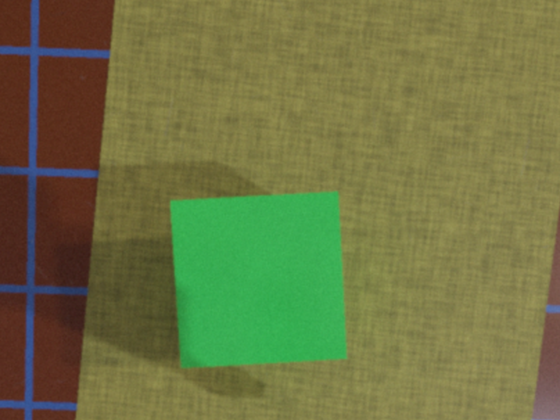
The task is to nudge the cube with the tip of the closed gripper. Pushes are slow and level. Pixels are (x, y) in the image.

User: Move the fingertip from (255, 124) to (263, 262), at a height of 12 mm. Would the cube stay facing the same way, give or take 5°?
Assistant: Yes
